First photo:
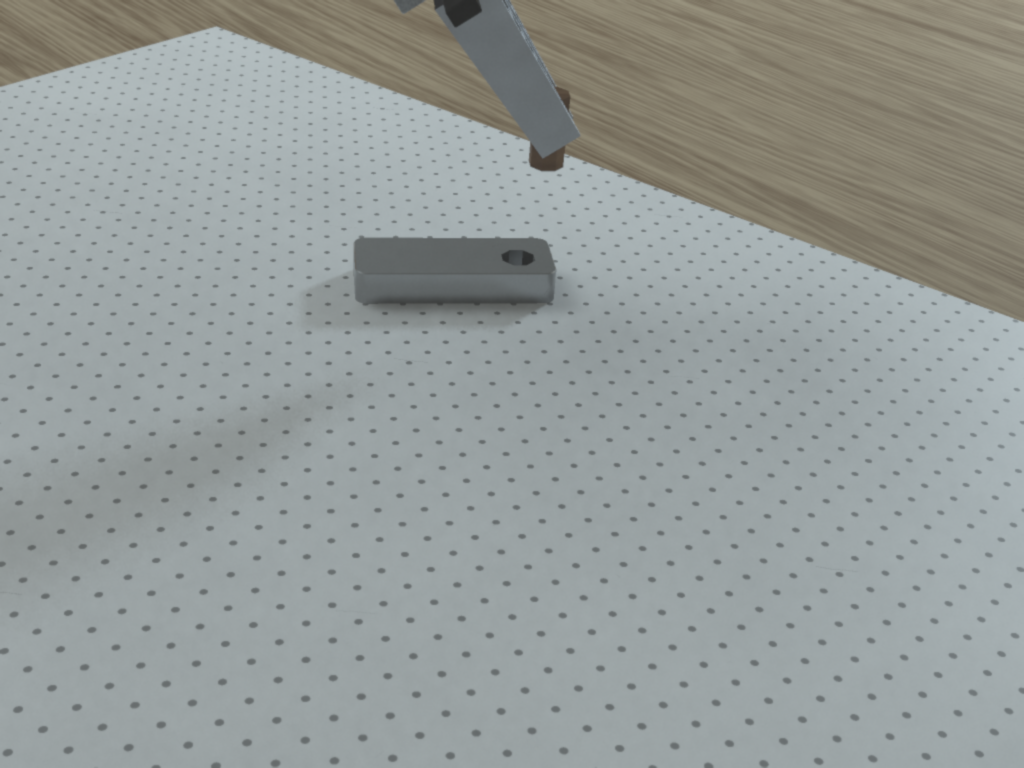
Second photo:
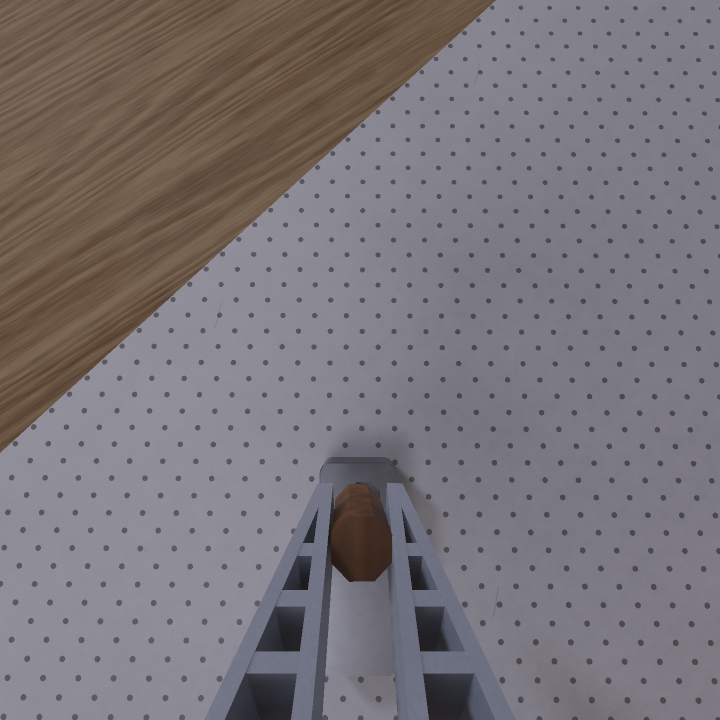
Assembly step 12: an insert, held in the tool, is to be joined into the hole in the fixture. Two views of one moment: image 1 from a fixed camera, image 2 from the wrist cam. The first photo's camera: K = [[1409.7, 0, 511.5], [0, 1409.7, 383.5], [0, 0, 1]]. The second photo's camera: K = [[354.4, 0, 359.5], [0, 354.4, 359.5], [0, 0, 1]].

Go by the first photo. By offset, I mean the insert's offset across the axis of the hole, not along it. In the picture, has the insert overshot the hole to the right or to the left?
It has overshot to the right.
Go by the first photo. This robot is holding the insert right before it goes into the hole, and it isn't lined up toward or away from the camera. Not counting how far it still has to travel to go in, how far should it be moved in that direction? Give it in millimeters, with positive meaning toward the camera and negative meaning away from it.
+3.2 mm
